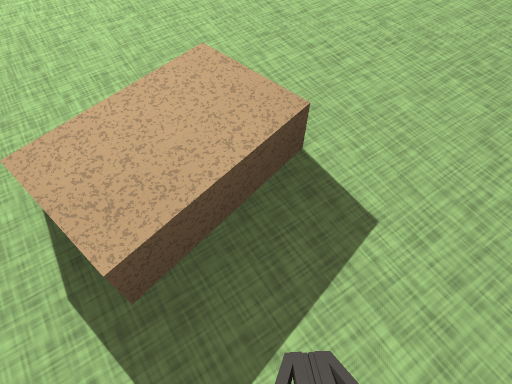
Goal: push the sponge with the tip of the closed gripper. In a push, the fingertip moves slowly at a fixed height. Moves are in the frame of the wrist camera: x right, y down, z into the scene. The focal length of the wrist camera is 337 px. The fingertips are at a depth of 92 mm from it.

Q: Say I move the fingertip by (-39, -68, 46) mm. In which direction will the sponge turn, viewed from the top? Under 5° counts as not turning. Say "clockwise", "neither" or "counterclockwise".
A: counterclockwise

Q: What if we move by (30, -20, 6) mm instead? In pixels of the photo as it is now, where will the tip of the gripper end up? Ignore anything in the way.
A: (407, 281)

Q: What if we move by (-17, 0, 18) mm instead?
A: (247, 331)

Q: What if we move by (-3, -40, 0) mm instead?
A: (295, 210)

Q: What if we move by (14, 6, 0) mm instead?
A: (358, 378)

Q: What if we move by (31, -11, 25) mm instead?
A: (386, 290)

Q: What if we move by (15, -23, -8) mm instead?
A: (370, 283)

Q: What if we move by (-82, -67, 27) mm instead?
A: (63, 130)
